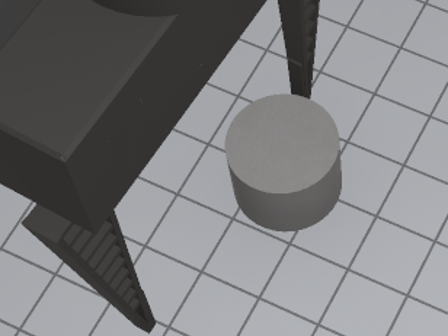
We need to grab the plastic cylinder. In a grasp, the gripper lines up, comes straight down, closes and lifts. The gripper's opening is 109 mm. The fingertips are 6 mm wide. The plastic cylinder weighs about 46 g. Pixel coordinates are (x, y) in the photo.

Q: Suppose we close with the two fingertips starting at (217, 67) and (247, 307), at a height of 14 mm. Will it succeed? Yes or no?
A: No
